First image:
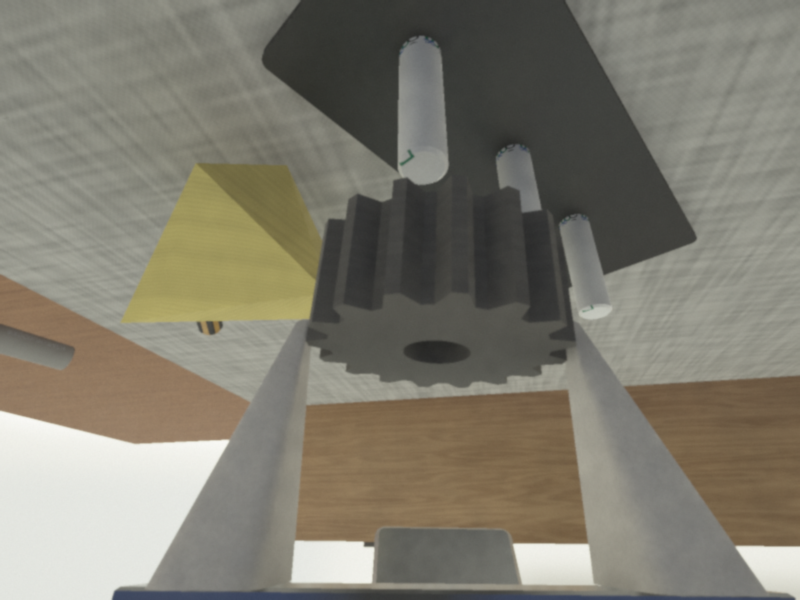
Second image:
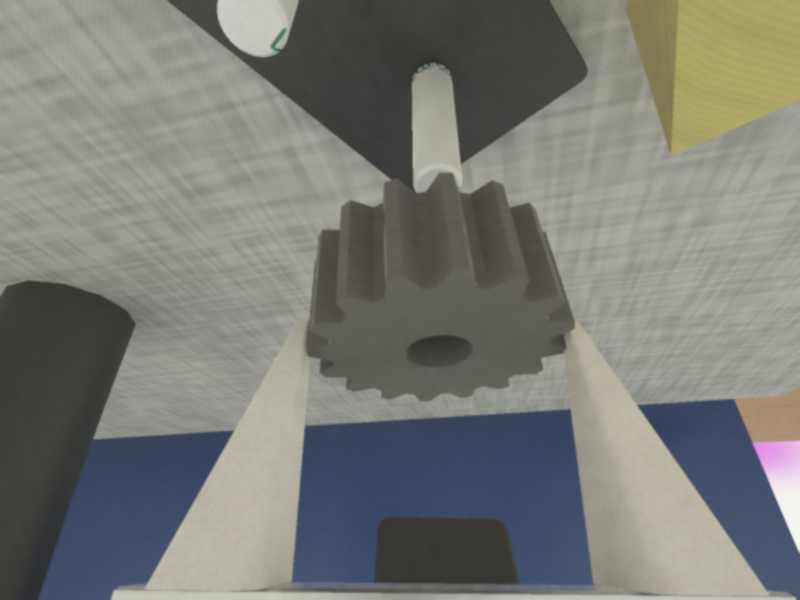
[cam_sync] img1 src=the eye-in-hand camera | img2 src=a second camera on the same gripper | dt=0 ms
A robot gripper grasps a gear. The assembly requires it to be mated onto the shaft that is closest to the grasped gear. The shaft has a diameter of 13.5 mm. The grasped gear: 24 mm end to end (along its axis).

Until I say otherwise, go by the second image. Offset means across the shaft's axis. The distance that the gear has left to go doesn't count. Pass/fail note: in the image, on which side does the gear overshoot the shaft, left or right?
Left
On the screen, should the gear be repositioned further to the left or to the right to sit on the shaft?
It should be repositioned further to the right.
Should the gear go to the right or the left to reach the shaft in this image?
The right
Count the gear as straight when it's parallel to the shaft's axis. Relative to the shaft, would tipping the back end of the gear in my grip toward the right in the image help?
No
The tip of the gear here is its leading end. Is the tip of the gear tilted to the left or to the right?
The tip is tilted to the left.
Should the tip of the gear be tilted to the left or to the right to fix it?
The tip should be tilted to the right.
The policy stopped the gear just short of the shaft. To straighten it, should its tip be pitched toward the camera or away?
Its tip should be pitched toward the camera.
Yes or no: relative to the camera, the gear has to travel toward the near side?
No
